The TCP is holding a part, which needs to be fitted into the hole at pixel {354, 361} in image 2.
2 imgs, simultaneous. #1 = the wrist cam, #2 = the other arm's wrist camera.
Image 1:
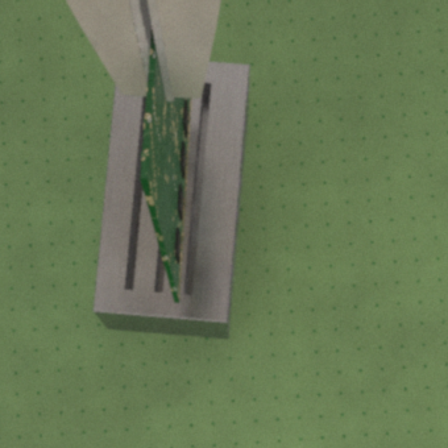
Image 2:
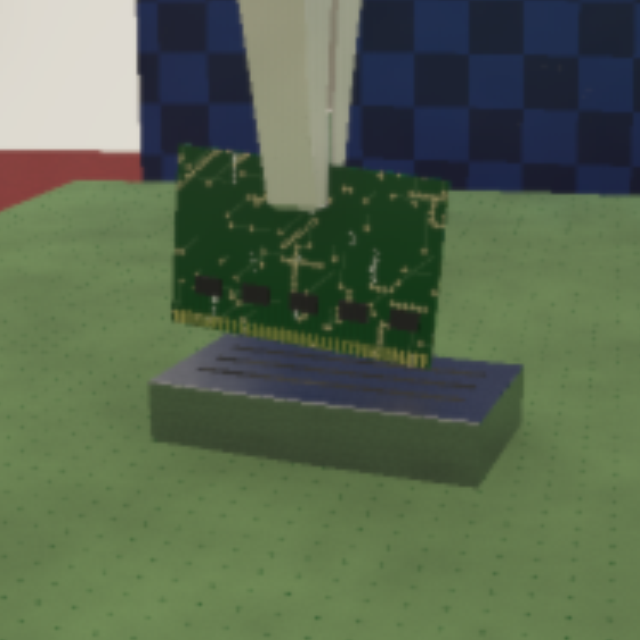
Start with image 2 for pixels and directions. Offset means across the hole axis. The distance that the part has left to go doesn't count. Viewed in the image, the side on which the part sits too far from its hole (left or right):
Left
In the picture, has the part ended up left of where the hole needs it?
Yes
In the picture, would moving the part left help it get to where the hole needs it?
No
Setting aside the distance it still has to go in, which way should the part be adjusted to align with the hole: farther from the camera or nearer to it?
Farther
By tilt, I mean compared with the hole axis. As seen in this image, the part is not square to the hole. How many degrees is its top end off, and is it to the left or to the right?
5 degrees, to the right
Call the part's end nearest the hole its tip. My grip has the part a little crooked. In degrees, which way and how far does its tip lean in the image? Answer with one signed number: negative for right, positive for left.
5°
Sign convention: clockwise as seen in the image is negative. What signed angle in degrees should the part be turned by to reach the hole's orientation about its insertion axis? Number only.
-3
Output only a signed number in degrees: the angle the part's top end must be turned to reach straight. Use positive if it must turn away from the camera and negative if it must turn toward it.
2
